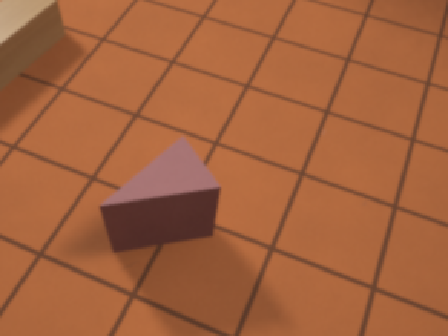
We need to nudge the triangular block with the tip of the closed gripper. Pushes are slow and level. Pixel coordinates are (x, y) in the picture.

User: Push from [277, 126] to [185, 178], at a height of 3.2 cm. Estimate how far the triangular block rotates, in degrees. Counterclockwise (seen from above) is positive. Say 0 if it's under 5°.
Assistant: 0
